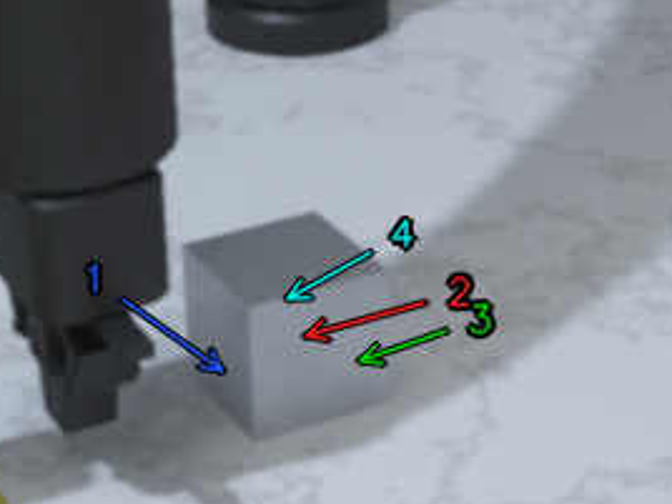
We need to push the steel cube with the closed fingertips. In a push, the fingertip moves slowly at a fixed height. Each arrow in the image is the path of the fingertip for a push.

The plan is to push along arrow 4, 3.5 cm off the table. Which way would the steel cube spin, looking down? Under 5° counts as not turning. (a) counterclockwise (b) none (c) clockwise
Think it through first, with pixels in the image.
The push goes from (371, 252) to (288, 298).
In the image, it goes mostly left.
The center of mass is at (285, 324). Projected to the push's height, it's at (284, 297).
The push's line passes through the center of mass.
Pushing left, through the center of mass, slides it with almost no turn.
Answer: b
